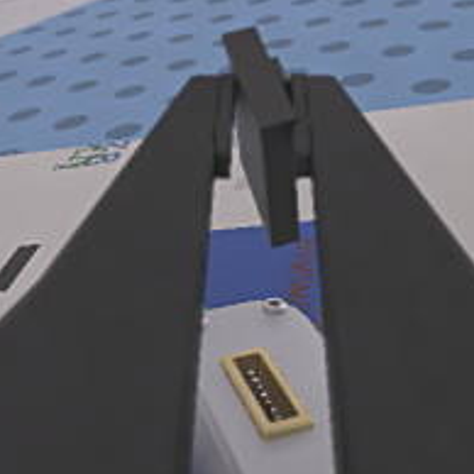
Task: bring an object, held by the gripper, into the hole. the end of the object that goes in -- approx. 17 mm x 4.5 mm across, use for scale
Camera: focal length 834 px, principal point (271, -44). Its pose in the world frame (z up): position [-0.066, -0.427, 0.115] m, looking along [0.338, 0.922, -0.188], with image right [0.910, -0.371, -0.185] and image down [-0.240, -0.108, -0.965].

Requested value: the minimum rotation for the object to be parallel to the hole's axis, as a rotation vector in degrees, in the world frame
[-26, 15, 5]
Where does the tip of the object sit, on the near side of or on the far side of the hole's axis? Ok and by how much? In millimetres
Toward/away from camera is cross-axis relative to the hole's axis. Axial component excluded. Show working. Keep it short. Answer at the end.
Tip at (269, 199), hole at (264, 385)
Gap along the axis ≈ 31.3 mm
Pushed straight in, it lands at (268, 391)
Its miss has a component of 6.4 px to the near side
Scale that way ≈ 4.02 px/mm
Offset = 6.4 / 4.02 = 1.6 mm
Answer: Near side, 1.6 mm
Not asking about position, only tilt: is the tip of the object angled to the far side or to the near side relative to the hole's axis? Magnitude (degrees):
Far side, 30 degrees
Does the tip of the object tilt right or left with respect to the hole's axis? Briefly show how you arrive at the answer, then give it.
Tip at (269, 199)
20 mm back along its center line: (260, 108)
If it were straight, that would be at (269, 70)
The difference has a component of 8.7 px left
At about 6.99 px/mm, that's 8.7 / 6.99 = 1.2 mm
Its tail end leans asin(1.2 / 20) = 3° that way, so its tip points right
Answer: Right
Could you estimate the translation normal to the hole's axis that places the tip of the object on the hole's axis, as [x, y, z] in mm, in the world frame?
[-0.1, 1.8, 0.0]
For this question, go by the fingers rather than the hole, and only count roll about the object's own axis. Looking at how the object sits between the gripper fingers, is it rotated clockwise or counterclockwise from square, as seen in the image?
Counterclockwise
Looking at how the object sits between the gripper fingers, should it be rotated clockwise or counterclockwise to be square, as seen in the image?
Clockwise
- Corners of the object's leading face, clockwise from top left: (239, 161), (266, 153), (301, 241), (271, 250)
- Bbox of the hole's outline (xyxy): [231, 351, 300, 423]
